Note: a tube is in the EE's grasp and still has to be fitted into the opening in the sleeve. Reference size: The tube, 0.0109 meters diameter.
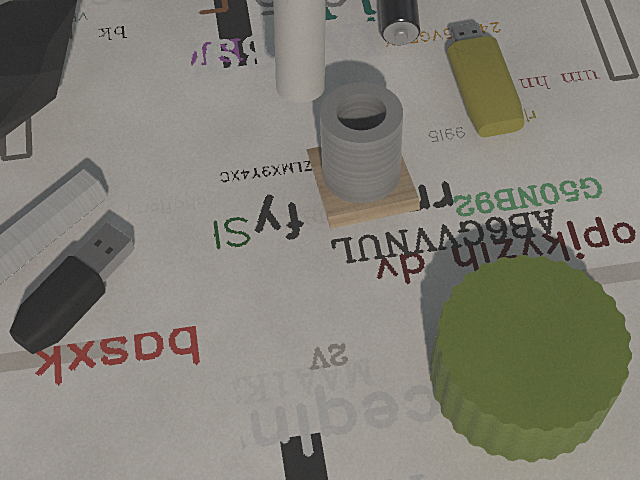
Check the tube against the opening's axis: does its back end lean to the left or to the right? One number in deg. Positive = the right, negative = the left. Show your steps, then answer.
Tip at (300, 86)
10 mm back along its center line: (300, 51)
If it were straight, that would be at (298, 53)
The difference has a component of 1.7 px to the right
At about 4.59 px/mm, that's 1.7 / 4.59 = 0.4 mm
Its back end leans asin(0.4 / 10) = 2° that way, so its tip points to the left
=> 2

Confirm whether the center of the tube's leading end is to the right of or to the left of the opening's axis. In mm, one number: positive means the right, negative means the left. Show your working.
Tip at (300, 86), opening at (361, 111)
Gap along the axis ≈ 14.0 mm
Pushed straight in, it lands at (302, 129)
Its miss has a component of 58.9 px to the left
Scale that way ≈ 4.24 px/mm
Offset = 58.9 / 4.24 = 13.9 mm
=> -13.9

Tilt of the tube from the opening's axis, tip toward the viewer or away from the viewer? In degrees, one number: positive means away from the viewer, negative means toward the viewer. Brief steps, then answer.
If it were straight, the tube would be seen about 45° from end-on
It's seen about 50° from end-on
Its back end leans 50 - 45 = 5° away from the viewer, so its tip points toward the viewer
=> -5

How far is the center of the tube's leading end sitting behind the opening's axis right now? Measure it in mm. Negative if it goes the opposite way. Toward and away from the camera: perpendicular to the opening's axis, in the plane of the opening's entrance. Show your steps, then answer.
Tip at (300, 86), opening at (361, 111)
Gap along the axis ≈ 14.0 mm
Pushed straight in, it lands at (302, 129)
Its miss has a component of 15.5 px toward the viewer
Scale that way ≈ 3.1 px/mm
Offset = 15.5 / 3.1 = 5.0 mm
=> -5.0

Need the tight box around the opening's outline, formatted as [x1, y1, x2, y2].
[336, 94, 386, 130]

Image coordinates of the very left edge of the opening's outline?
(336, 112)

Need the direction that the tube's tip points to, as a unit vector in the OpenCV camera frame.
[-0.01, 0.68, 0.74]

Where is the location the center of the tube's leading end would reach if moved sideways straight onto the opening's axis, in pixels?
(361, 68)
